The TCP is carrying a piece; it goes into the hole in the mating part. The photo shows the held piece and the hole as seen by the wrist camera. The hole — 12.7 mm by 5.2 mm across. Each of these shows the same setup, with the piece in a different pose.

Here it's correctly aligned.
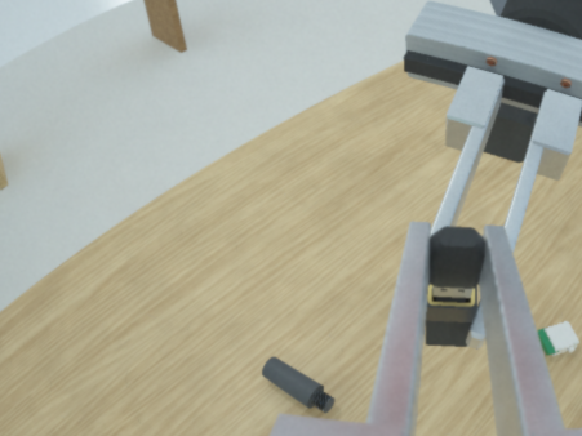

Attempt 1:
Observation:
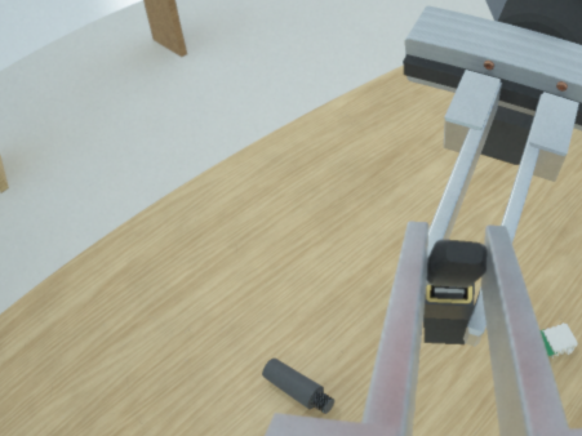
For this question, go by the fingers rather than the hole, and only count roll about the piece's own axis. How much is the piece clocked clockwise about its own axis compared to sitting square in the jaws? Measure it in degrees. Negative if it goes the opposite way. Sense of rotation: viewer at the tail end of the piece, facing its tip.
1

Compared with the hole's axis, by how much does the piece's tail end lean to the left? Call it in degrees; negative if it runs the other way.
-7

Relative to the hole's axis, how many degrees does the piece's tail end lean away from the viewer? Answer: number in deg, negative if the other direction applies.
-13

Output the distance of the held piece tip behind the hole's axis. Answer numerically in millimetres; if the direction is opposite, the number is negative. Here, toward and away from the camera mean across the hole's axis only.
1.5

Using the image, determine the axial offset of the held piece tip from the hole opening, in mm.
6.4 mm

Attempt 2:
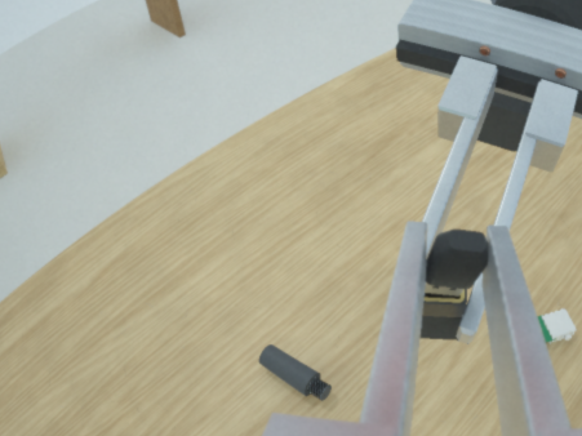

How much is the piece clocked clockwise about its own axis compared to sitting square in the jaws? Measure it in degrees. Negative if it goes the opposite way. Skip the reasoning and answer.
0

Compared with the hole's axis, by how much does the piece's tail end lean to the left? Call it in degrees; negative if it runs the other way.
-10

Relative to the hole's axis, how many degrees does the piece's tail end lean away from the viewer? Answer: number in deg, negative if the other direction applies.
0

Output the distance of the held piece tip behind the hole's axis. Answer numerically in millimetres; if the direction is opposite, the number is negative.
0.1

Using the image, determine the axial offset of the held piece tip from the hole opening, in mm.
2.2 mm

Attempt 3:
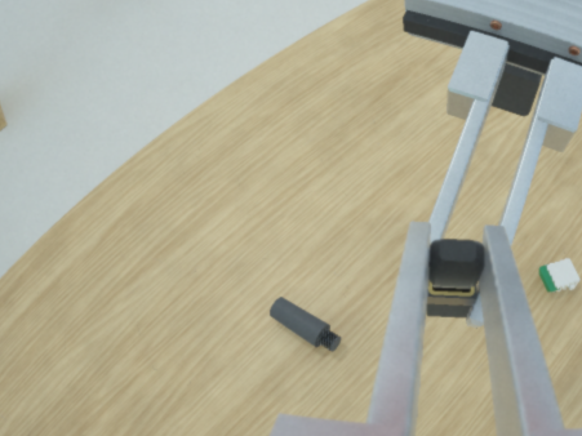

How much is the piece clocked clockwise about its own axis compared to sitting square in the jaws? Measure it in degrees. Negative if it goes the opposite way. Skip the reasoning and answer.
0

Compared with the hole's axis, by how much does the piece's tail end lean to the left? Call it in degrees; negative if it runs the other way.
0

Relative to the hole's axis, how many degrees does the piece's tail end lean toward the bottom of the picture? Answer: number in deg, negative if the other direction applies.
0

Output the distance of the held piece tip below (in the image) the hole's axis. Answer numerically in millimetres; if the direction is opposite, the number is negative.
0.0

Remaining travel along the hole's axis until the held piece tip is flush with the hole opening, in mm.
Can't tell exactly when looking along the axis: probably 2 to 19 mm. A look from the side would settle it.

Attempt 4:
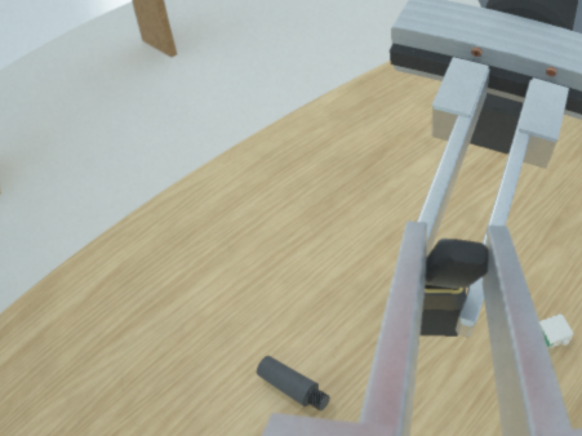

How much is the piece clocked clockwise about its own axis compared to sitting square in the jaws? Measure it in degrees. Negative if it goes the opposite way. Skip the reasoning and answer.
2

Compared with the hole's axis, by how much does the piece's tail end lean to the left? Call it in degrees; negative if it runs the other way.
-11

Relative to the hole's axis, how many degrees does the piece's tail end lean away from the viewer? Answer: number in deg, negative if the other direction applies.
-12

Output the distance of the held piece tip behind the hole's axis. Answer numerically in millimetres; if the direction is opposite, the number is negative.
0.1

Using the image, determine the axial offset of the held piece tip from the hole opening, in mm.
1.6 mm

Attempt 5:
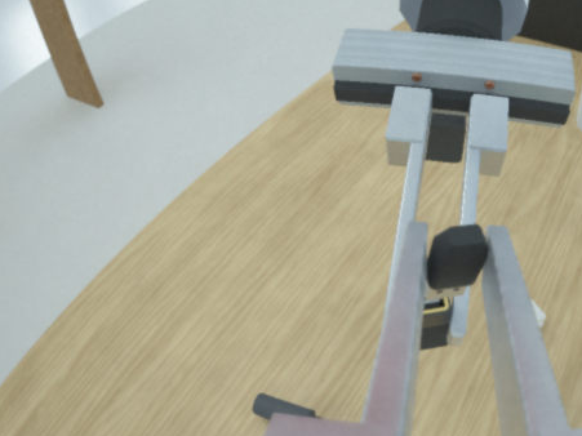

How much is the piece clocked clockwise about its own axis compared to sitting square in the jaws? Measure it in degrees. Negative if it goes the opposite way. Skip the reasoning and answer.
-15

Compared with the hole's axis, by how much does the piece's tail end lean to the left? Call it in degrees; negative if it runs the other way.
-8

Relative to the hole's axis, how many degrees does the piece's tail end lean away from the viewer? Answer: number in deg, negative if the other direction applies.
2

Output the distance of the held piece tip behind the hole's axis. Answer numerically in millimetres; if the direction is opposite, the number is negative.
-3.0

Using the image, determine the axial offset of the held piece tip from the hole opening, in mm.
18.1 mm

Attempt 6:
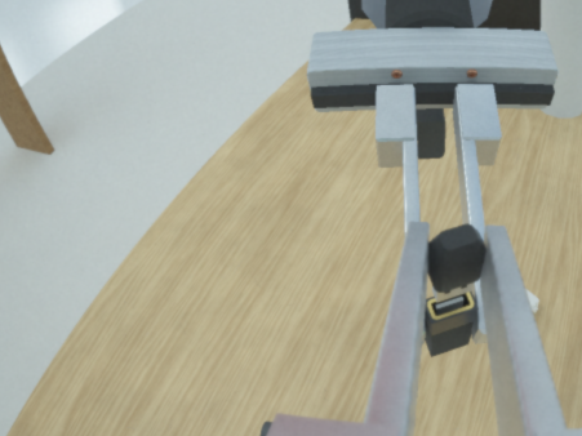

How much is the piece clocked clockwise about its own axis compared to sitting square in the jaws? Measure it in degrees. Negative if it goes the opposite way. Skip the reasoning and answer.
-22

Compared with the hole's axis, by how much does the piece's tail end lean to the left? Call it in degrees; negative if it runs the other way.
0

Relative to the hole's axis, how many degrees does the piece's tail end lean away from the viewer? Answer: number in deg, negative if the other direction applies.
0

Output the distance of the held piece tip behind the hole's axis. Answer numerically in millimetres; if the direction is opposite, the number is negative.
0.1

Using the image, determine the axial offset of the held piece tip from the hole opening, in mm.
11.4 mm

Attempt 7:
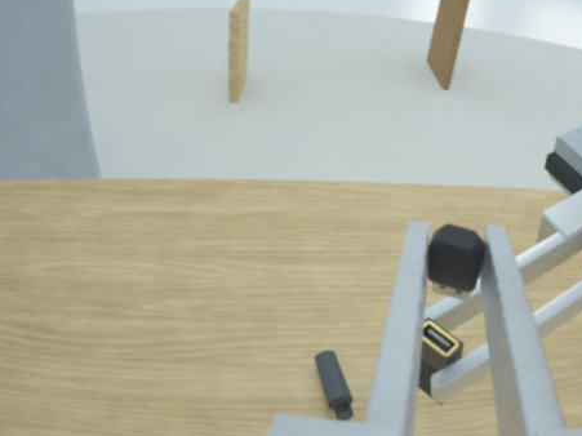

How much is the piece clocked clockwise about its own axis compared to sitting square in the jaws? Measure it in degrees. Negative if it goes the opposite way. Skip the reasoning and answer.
15

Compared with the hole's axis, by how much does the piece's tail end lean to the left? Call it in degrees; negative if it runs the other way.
0

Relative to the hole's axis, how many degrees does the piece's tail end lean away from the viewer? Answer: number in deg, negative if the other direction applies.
-12

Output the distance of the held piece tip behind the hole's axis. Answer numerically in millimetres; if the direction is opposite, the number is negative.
4.2

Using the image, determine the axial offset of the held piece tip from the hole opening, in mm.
24.1 mm
